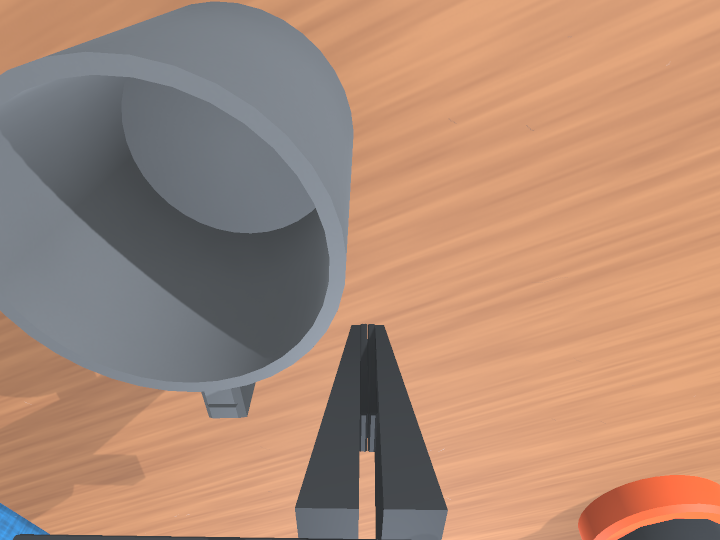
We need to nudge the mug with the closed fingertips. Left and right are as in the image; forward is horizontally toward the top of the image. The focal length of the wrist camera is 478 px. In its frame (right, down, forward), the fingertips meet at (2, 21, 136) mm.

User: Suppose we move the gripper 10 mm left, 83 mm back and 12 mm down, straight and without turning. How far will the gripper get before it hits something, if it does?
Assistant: All the way

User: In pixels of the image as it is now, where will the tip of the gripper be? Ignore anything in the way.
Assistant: (341, 473)

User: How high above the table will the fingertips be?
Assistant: 49 mm

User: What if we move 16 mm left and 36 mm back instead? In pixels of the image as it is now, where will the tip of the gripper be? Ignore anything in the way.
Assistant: (317, 423)

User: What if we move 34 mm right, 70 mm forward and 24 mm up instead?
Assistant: (584, 128)
